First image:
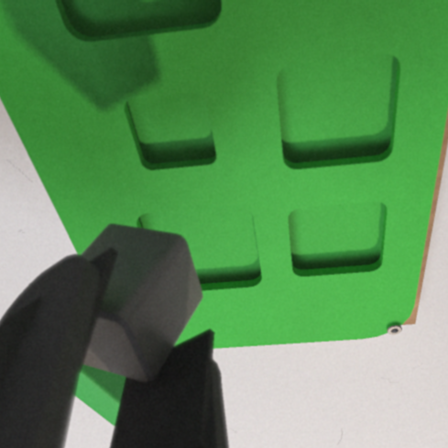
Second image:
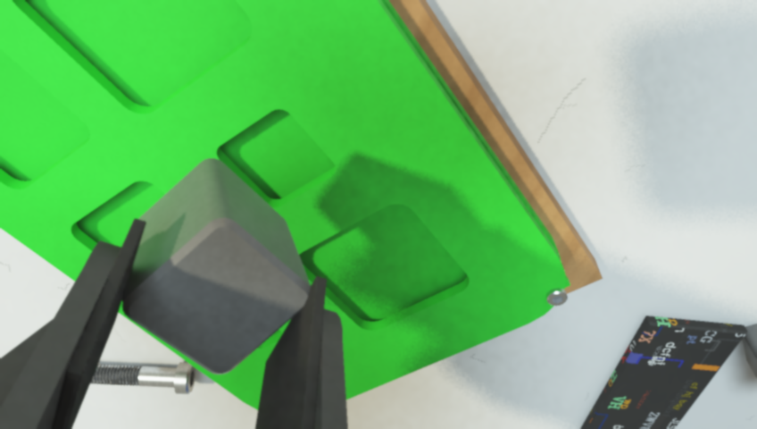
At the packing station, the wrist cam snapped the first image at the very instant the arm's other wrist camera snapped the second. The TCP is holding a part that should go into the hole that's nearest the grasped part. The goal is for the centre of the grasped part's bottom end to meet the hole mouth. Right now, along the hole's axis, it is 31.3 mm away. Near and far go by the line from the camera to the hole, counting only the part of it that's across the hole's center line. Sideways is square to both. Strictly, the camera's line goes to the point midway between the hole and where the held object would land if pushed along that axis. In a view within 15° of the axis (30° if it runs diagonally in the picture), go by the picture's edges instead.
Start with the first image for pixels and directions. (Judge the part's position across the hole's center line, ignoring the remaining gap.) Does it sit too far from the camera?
Yes.
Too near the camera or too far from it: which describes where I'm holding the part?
Too far from it.
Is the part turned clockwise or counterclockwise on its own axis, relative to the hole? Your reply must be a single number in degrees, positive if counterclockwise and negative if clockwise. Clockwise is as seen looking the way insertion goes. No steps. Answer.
1.5
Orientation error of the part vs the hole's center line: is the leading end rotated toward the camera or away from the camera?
Toward
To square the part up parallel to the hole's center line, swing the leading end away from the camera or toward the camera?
Away
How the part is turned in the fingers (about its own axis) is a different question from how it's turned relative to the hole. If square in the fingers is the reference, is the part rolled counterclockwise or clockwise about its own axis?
Clockwise
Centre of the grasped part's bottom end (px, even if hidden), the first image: (157, 260)
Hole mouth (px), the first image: (172, 133)
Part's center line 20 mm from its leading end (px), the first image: (99, 339)
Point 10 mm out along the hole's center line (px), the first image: (166, 157)
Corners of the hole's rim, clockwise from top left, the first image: (121, 100), (204, 91), (218, 164), (143, 171)
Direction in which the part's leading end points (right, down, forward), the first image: [0.36, -0.65, 0.66]
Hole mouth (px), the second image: (276, 161)
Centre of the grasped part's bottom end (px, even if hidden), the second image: (211, 227)
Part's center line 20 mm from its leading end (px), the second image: (221, 299)
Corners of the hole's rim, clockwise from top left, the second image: (211, 151), (281, 104), (340, 171), (272, 211)
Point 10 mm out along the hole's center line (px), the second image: (269, 191)
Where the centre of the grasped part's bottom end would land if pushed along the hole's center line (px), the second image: (246, 122)
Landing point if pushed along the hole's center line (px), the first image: (176, 170)
